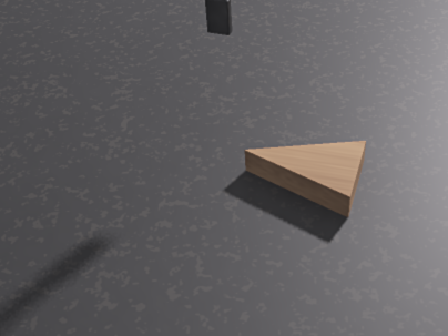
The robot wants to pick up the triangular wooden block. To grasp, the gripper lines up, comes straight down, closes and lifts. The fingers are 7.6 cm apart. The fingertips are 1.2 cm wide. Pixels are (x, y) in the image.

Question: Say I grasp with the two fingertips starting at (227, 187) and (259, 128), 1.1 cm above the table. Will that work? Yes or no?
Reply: Yes
